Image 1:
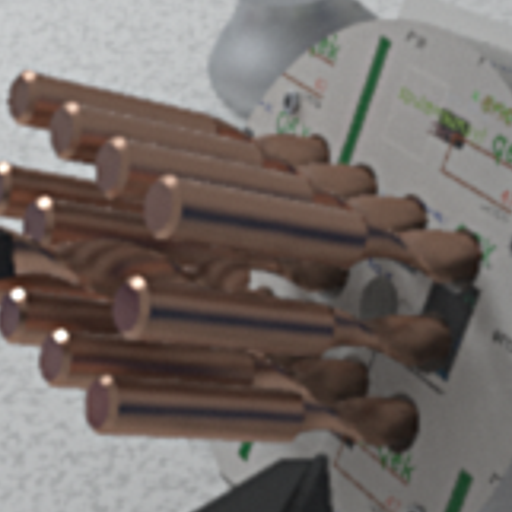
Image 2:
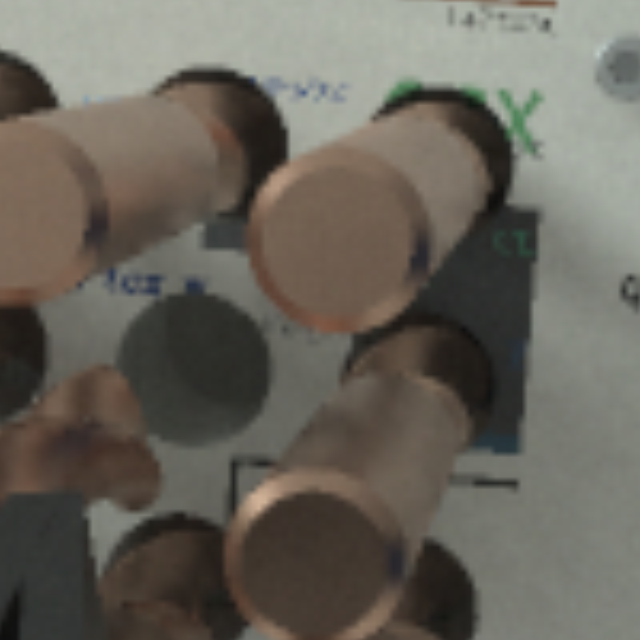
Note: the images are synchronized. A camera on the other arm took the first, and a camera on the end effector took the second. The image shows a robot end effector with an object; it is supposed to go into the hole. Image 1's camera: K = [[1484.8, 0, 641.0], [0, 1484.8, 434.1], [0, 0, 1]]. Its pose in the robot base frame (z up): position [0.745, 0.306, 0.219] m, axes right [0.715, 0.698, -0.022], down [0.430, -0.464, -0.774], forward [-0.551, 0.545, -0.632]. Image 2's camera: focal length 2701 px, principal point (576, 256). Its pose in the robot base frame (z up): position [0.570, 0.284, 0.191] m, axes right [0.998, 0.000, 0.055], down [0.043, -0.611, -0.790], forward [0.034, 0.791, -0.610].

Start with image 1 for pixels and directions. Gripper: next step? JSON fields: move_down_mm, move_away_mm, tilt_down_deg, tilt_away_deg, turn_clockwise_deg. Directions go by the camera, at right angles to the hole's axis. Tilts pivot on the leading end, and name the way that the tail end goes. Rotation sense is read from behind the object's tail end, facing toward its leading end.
{"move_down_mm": 0.0, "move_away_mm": 0.2, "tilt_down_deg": 0, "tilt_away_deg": 0, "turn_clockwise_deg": 0}
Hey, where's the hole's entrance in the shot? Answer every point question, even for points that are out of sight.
(378, 306)
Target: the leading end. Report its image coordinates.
(242, 287)
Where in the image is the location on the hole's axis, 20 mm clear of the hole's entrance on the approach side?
(289, 293)
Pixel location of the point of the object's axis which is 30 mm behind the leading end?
(77, 264)
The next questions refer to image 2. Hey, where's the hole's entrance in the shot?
(193, 369)
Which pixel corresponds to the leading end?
(113, 437)
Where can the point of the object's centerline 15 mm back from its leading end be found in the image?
(60, 481)
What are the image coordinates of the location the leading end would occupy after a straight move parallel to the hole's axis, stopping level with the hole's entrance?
(196, 369)
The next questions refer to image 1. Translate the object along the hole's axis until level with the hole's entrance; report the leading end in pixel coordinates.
(379, 306)
